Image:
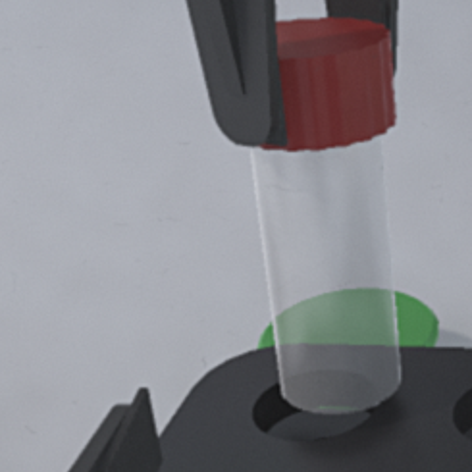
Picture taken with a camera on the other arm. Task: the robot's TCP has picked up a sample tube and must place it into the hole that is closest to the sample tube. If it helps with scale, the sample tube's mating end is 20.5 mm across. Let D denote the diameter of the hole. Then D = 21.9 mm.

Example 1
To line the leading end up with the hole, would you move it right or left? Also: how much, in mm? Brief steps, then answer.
Leading end at (342, 386), hole at (315, 403)
Gap along the axis ≈ 3.2 mm
Pushed straight in, it lands at (344, 402)
Its miss has a component of 29.0 px right
Scale that way ≈ 5.85 px/mm
Offset = 29.0 / 5.85 = 5.0 mm
Answer: 5.0 mm left
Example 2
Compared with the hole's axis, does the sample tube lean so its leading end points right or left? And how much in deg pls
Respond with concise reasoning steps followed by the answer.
Leading end at (342, 386)
50 mm back along its center line: (312, 107)
If it were straight, that would be at (299, 113)
The difference has a component of 13.7 px right
At about 6.59 px/mm, that's 13.7 / 6.59 = 2.1 mm
Its back end leans asin(2.1 / 50) = 2° that way, so its leading end points left
Answer: 2° left
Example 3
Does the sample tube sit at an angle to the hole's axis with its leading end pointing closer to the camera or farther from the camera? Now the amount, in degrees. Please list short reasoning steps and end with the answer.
Leading end at (342, 386)
50 mm back along its center line: (312, 107)
If it were straight, that would be at (299, 113)
The difference has a component of 4.6 px farther from the camera
At about 2.17 px/mm, that's 4.6 / 2.17 = 2.1 mm
Its back end leans asin(2.1 / 50) = 2° that way, so its leading end points closer to the camera
Answer: 2° closer
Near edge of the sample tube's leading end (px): (347, 414)
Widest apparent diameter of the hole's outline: 128 px
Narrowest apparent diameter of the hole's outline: 69 px
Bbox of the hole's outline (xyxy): [252, 369, 377, 441]
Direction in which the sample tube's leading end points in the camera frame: [0.03, 0.91, 0.42]
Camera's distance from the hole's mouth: 21.1 cm
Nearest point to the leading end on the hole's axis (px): (312, 388)
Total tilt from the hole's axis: 3°
